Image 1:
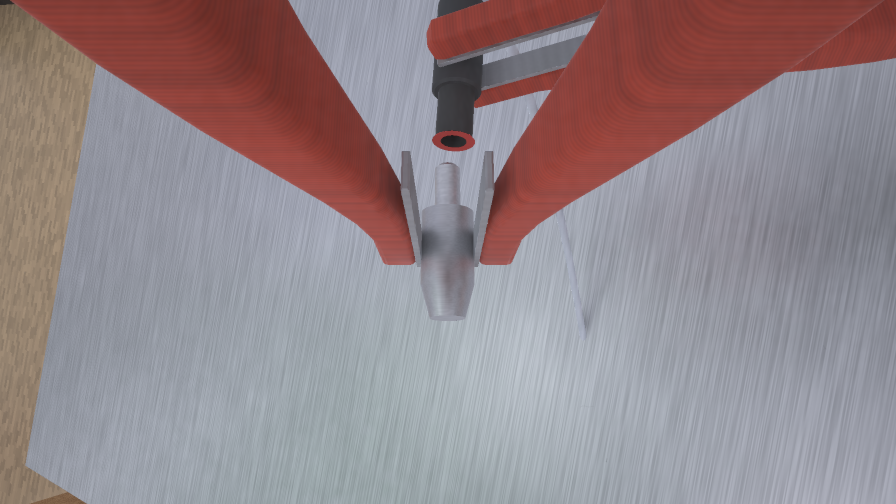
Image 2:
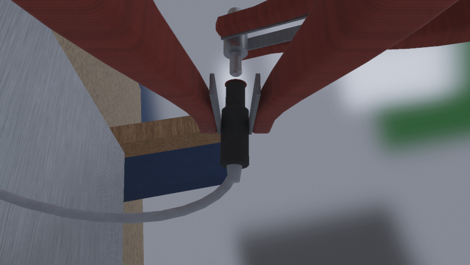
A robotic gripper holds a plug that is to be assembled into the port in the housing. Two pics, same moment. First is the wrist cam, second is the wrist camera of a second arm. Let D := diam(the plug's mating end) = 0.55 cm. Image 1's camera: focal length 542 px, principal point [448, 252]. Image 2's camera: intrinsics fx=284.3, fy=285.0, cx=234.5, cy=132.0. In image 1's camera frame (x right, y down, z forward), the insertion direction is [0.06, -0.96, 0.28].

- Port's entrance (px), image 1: [453, 141]
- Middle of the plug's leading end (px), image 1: [447, 166]
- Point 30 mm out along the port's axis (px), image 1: [445, 272]
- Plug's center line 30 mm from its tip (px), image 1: [447, 301]
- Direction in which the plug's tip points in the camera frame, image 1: [0.00, -0.96, 0.28]
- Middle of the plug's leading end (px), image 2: [235, 74]
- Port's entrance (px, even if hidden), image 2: [235, 85]
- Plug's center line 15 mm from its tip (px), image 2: [235, 45]
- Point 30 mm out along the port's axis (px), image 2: [236, 29]
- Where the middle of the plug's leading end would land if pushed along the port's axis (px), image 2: [235, 86]
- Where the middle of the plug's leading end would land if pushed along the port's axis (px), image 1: [449, 142]

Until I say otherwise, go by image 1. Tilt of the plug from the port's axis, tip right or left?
Left

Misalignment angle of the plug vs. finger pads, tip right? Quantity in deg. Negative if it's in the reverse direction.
0

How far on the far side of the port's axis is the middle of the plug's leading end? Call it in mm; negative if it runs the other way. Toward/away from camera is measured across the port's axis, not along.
+0.5
